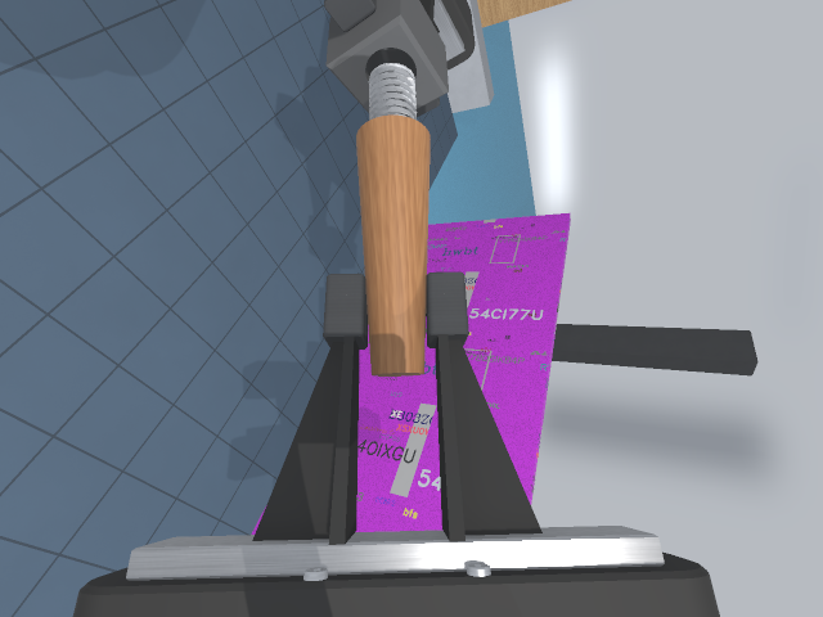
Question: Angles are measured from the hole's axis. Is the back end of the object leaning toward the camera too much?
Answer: No
